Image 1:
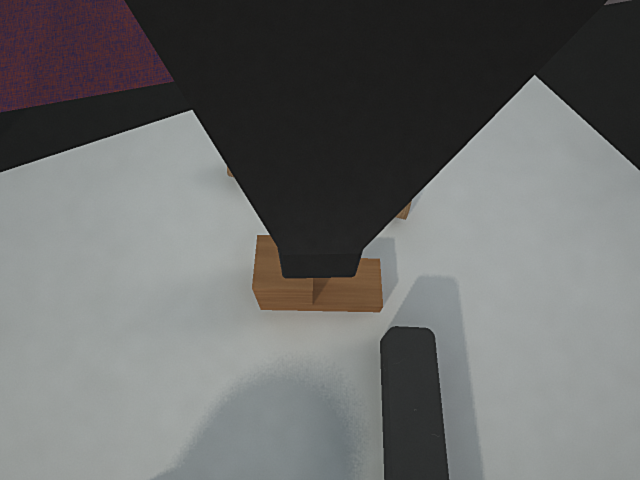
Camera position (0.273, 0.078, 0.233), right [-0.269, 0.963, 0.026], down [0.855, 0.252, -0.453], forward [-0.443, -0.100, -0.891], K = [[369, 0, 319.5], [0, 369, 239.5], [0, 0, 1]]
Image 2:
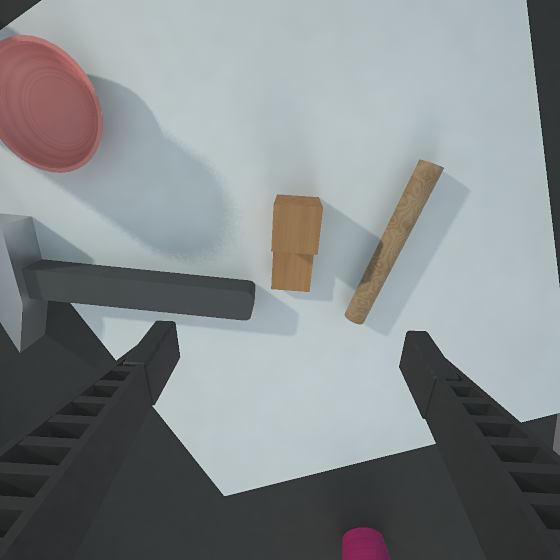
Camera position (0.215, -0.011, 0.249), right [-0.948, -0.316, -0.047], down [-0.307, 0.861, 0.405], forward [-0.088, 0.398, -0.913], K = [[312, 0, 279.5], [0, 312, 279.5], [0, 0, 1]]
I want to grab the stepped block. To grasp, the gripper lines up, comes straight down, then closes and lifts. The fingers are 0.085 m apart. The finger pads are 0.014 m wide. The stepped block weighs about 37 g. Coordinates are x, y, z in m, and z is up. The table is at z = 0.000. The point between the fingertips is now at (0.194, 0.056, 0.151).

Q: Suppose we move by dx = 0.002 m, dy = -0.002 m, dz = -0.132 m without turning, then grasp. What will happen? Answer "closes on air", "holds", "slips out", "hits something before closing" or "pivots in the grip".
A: holds
